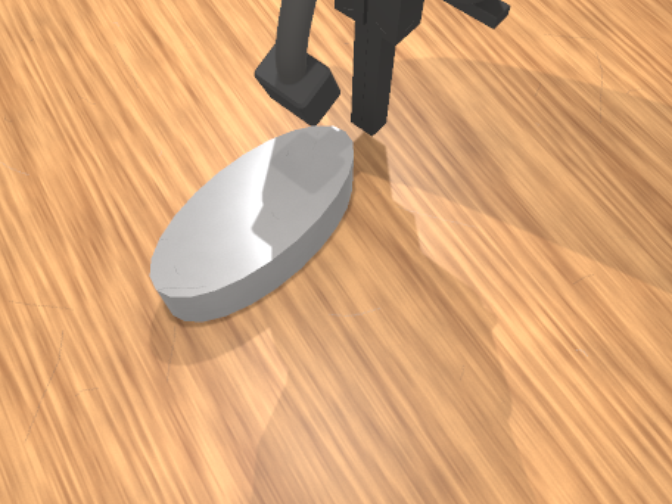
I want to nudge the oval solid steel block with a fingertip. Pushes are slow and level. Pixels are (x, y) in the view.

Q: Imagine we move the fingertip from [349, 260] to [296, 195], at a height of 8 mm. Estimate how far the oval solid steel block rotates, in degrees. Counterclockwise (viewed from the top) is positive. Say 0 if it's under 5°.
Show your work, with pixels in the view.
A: In the view, it goes mostly up.
The center of mass is at [260, 221]. Projected to the push's height, it's at [261, 229].
The push's line passes right of the center of mass.
Pushing up, right of the center of mass, turns it counterclockwise.
Answer: 31
